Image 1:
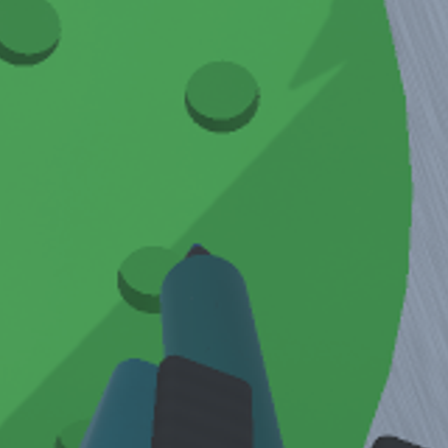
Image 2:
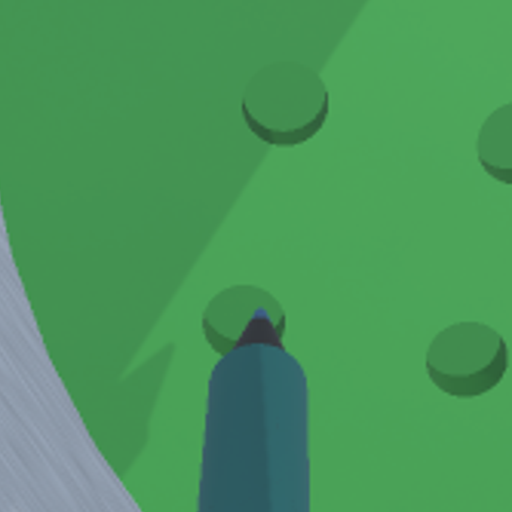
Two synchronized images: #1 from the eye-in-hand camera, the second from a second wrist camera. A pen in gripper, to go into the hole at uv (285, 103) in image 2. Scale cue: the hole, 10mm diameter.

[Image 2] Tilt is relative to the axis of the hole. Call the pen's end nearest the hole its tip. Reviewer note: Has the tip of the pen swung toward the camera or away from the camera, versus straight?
The tip has swung 3.7° toward the camera.
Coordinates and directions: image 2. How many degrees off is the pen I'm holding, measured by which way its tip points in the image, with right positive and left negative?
1.8°
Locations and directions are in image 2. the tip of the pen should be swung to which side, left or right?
left
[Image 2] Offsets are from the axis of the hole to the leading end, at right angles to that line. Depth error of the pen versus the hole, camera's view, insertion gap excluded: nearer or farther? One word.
farther
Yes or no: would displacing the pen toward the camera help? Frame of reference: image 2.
Yes
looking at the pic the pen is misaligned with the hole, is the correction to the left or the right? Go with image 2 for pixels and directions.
to the right
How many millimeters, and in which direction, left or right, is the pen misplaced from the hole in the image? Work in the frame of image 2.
4 mm, left
